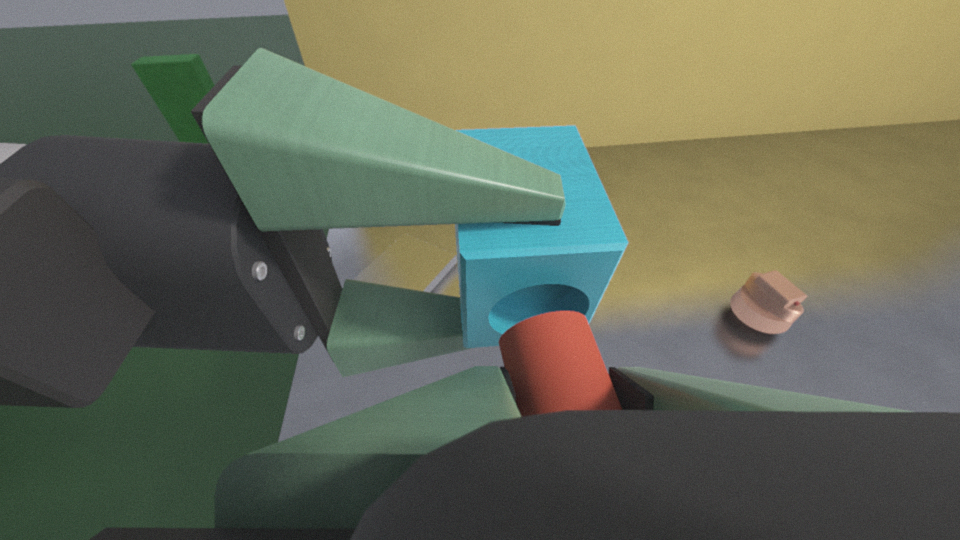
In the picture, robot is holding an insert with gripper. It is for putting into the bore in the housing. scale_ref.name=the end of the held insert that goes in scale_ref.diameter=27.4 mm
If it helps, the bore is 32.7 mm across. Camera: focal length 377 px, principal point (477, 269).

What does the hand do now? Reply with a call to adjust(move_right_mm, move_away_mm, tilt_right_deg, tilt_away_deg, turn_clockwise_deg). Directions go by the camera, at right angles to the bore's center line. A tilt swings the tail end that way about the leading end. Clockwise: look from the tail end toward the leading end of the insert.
adjust(0.1, 2.9, -5, -5, 0)
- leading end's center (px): (542, 333)
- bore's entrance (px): (538, 313)
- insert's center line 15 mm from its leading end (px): (557, 381)
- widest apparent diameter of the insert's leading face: 91 px
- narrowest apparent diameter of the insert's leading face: 34 px
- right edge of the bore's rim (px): (589, 303)
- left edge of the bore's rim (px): (489, 323)
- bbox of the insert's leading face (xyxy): [498, 311, 586, 352]
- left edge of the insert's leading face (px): (499, 345)
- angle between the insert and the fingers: 56°
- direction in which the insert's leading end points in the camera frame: [-0.19, -0.81, 0.55]
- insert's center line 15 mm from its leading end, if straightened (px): (553, 381)
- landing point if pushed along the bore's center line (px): (537, 309)
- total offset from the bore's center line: 2.9 mm
